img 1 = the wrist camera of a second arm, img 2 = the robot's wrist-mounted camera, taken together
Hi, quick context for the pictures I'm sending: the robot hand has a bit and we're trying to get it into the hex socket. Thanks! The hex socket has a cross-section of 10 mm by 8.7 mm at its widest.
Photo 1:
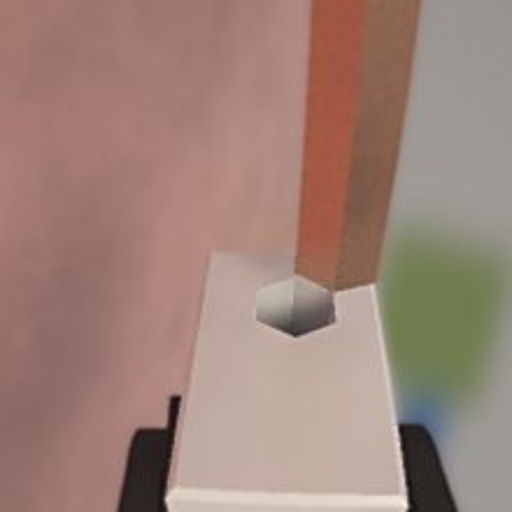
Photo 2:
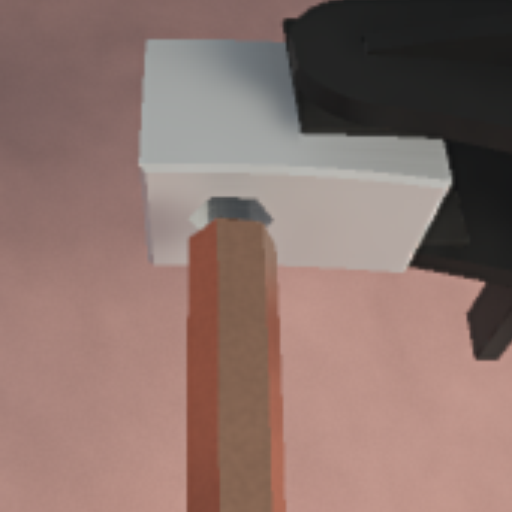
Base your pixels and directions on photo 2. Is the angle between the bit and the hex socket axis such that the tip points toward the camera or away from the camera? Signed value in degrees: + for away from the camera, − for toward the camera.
0.0
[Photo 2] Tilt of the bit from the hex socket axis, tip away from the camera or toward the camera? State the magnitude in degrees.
0.0 deg
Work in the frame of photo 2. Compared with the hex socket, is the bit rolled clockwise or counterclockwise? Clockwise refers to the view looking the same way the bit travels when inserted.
clockwise
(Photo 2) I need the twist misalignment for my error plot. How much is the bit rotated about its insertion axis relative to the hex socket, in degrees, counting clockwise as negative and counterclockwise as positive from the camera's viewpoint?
-7.8°
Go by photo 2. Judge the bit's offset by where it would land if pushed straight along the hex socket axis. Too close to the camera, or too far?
Too close.
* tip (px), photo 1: (335, 267)
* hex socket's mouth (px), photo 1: (295, 305)
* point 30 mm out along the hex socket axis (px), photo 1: (315, 25)
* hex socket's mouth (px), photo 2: (231, 219)
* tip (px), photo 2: (232, 237)
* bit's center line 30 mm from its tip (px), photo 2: (236, 506)
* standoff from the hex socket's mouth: 5 mm
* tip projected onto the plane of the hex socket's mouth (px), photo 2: (231, 199)
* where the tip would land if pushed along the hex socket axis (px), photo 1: (330, 306)
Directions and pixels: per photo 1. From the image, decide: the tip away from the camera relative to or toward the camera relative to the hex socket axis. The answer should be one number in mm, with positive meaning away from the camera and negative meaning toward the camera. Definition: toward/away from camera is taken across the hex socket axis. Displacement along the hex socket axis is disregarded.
1
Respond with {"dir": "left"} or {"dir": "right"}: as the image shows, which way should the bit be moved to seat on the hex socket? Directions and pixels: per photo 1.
{"dir": "left"}
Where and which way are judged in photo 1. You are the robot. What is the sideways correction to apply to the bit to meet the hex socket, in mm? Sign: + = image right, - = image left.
-4 mm
